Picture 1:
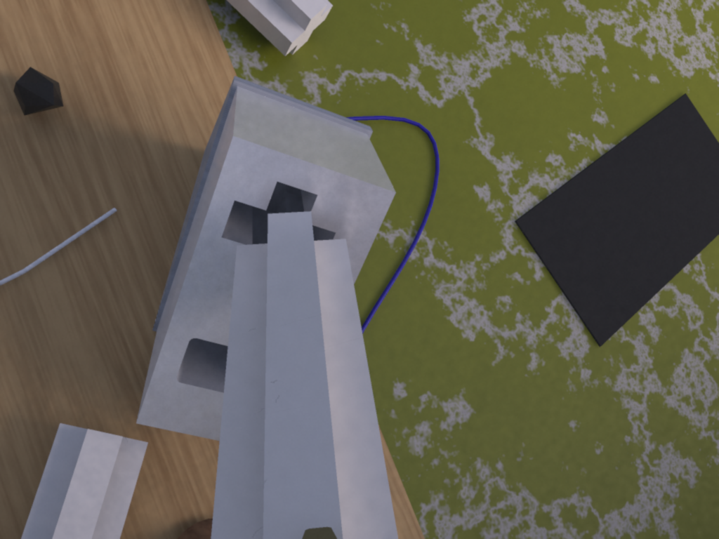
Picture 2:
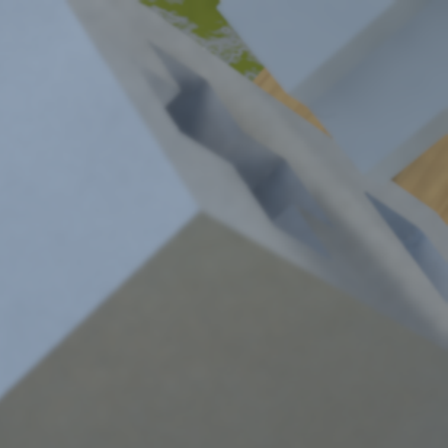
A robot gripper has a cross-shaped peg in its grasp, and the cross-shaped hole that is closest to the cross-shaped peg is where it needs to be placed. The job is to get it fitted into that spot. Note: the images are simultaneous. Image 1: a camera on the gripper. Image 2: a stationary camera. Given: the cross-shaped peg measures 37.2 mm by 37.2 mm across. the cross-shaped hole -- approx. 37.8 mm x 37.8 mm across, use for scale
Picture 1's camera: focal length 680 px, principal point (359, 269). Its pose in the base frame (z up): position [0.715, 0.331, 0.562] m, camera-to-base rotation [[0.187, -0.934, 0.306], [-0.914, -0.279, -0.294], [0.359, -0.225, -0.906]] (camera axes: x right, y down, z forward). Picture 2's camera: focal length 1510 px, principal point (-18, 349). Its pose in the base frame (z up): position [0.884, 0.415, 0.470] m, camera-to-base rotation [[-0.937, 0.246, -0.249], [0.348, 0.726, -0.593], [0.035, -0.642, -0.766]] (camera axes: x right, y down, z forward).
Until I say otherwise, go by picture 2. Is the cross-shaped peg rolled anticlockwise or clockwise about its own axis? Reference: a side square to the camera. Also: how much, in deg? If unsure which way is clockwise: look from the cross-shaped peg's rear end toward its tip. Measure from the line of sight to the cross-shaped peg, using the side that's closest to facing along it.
16° clockwise

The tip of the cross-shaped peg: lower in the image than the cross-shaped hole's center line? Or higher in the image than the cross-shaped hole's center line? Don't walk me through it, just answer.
Higher

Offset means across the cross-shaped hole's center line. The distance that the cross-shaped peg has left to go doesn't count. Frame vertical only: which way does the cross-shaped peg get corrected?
Toward the bottom

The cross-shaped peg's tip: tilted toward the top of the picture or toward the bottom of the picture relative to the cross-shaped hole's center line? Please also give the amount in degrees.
3° up

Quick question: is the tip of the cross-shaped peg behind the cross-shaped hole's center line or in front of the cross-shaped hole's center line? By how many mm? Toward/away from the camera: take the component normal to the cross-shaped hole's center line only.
6 mm behind

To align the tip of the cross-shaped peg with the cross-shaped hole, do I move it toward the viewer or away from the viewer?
Toward

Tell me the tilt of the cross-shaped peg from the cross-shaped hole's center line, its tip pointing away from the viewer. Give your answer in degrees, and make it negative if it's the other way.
-4

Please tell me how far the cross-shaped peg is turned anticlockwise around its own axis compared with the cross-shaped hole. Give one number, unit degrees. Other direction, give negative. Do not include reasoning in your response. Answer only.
+24

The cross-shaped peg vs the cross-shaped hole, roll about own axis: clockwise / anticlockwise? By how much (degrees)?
24° anticlockwise
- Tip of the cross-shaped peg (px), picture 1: (293, 259)
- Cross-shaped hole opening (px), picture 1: (279, 235)
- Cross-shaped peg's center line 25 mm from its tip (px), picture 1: (294, 301)
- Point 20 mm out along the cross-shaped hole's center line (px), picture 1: (281, 260)
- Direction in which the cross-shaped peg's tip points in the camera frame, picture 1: [-0.10, -0.54, 0.83]
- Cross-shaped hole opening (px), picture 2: (237, 146)
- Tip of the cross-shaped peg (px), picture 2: (286, 74)
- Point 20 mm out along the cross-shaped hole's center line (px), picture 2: (351, 38)
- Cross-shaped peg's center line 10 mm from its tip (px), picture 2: (345, 23)
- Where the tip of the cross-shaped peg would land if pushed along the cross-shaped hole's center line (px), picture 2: (230, 127)
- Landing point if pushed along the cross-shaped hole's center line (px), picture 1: (291, 246)
